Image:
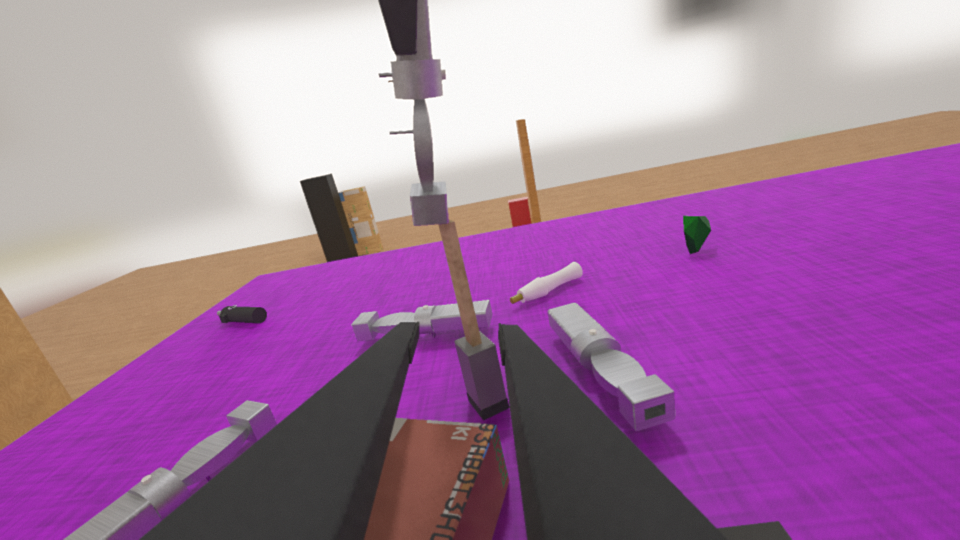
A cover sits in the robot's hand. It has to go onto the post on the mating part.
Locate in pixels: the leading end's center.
(431, 217)

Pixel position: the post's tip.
(446, 221)

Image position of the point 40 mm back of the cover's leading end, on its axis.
(417, 83)

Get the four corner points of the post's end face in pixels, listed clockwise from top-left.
(437, 222), (447, 219), (454, 221), (444, 224)

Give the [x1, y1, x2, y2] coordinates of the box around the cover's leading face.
[413, 209, 449, 226]

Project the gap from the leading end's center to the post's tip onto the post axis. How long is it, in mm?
2.9 mm

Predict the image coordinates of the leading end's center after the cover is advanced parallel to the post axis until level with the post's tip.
(433, 225)

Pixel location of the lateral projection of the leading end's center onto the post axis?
(444, 213)

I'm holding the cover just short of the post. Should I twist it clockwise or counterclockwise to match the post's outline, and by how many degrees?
Counterclockwise, 20 degrees.

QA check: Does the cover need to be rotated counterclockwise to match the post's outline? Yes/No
Yes

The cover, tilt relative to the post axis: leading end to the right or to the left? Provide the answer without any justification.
Left

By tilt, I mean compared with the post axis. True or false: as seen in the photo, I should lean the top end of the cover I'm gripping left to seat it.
True

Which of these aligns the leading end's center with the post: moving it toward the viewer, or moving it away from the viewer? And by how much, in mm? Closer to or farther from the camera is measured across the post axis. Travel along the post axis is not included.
Away, 2.1 mm

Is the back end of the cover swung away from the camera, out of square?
No

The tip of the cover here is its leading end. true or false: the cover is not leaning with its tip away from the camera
false

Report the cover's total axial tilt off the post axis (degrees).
12 degrees
